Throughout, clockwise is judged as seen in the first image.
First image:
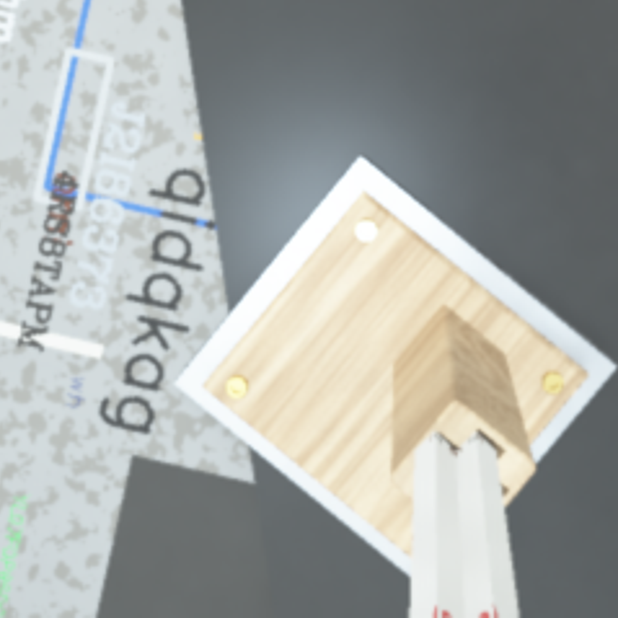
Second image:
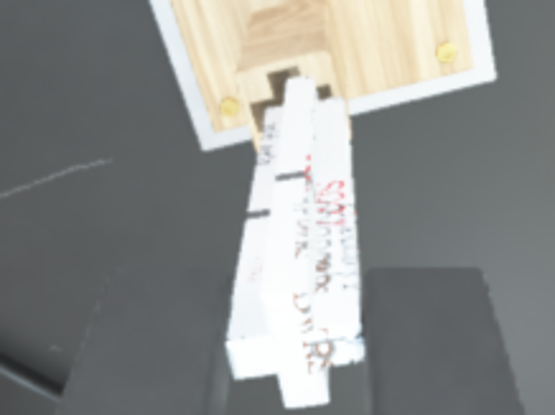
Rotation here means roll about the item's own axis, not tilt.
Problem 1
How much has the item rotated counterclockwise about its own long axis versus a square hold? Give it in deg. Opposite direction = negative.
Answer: 9.4

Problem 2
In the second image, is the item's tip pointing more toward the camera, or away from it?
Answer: Away
